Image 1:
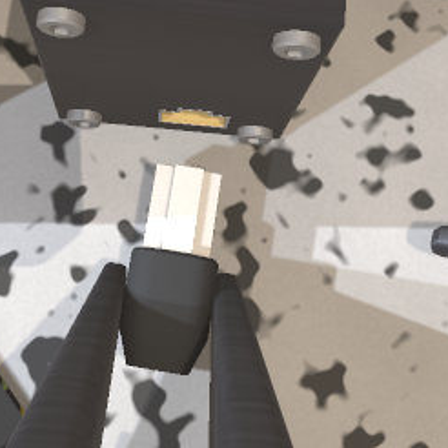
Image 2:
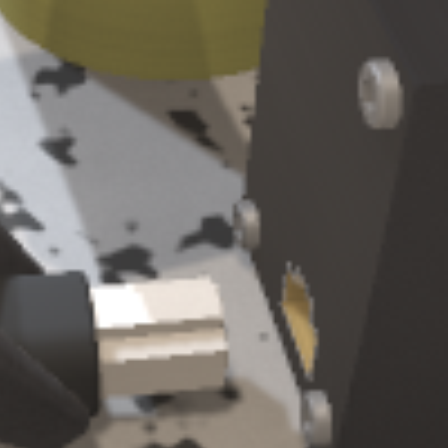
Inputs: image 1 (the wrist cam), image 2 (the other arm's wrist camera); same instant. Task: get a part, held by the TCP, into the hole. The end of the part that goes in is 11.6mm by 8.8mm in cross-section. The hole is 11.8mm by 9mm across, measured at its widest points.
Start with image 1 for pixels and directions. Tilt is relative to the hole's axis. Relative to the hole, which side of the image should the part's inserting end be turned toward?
Left
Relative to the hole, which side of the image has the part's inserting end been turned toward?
Right
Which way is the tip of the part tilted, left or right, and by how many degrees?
Right, 4 degrees
